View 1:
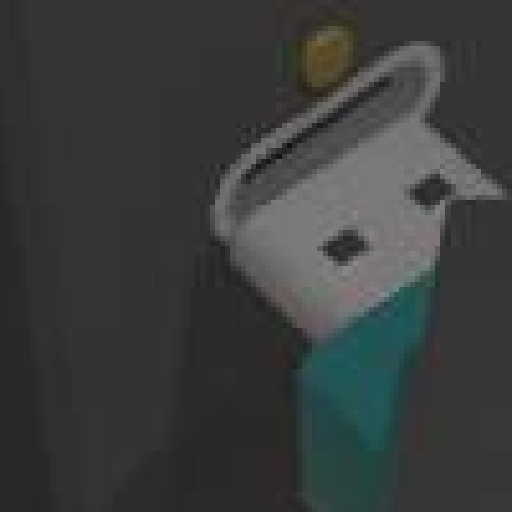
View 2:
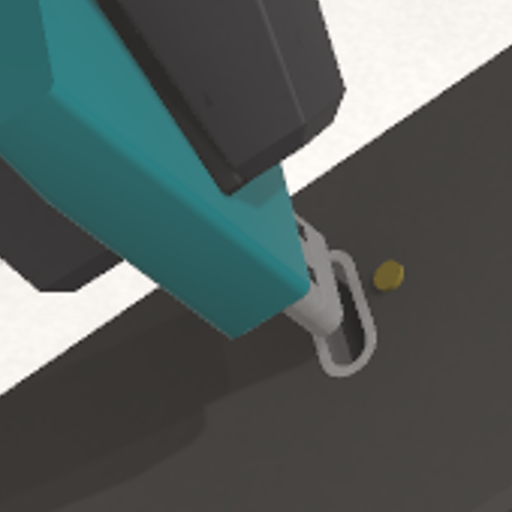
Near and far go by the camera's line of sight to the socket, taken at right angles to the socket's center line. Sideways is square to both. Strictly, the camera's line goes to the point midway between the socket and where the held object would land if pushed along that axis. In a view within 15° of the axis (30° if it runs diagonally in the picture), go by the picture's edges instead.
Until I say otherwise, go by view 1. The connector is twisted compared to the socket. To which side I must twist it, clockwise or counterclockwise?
Counterclockwise
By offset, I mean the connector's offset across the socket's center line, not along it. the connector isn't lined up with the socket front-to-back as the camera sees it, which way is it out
forward, toward the camera
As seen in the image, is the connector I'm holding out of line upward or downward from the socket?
downward
